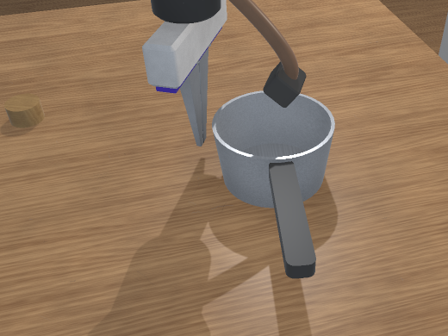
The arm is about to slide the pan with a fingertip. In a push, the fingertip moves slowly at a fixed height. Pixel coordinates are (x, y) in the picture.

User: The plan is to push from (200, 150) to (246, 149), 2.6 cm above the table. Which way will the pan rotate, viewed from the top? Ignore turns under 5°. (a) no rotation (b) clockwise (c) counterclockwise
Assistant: b
